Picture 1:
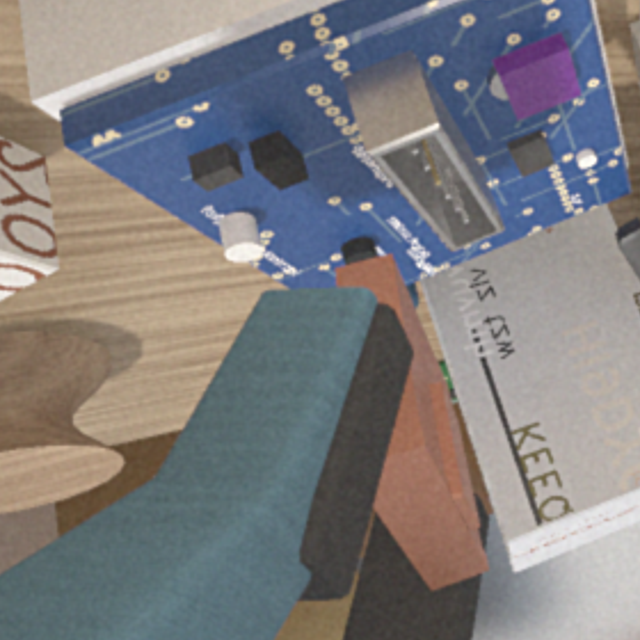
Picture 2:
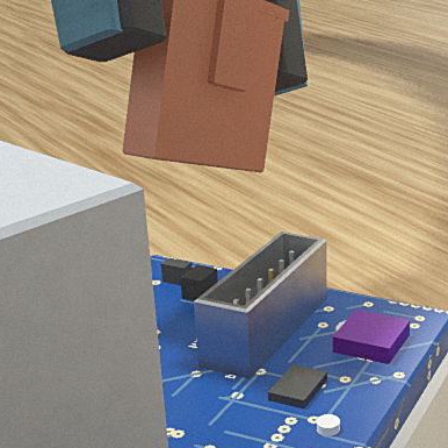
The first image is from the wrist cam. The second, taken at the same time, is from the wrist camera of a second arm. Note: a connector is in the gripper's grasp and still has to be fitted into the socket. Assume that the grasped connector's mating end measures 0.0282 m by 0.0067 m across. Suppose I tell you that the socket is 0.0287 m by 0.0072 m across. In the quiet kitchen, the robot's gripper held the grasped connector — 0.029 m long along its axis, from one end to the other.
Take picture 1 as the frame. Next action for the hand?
Tilt the connector's tail end 4° right and 20° farther from the camera, pivoting on its leading end. Turn it 10° counterclockwise, as seen from its tail end. Shift the connector 11.8 mm right and 2.7 mm closer to the camera. Then guide it straight in.

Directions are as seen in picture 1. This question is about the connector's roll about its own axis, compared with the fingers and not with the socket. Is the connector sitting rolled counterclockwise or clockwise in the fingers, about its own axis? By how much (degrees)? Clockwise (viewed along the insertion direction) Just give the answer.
0°
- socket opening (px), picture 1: (446, 198)
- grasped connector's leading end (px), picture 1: (398, 333)
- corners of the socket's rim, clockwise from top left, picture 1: (380, 156), (434, 134), (497, 230), (456, 248)
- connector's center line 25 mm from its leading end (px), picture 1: (423, 494)
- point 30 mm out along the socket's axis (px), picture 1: (513, 387)
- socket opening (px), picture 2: (265, 266)
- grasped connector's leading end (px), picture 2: (197, 164)
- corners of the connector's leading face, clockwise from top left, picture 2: (122, 154), (234, 168), (263, 173), (154, 159)
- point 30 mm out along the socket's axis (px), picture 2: (259, 95)
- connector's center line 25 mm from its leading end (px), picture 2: (217, 14)
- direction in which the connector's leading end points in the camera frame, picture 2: [-0.15, 0.98, 0.11]
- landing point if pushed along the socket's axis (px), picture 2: (203, 254)
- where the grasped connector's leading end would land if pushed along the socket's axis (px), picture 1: (367, 230)
